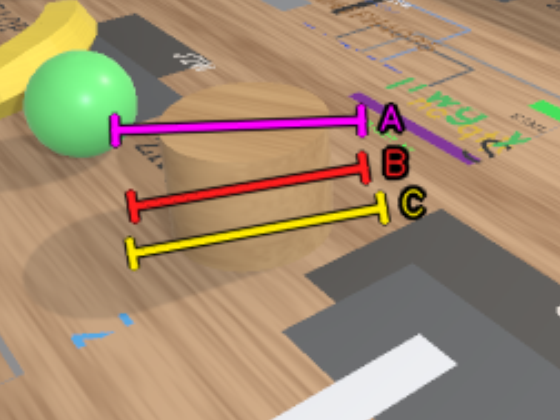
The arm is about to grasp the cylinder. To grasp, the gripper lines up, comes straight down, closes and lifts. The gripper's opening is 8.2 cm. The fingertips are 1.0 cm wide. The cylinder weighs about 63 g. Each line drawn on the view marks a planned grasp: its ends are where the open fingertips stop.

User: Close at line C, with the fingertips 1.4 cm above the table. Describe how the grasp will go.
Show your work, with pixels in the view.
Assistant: Open fingertips: (131, 253) and (382, 208)
Way in: clear.
The fingers overlap it by 2.8 cm from their tips.
They meet a corner or a slope.
That's too steep for friction to hold.
Answer: It slips out as the fingers close.
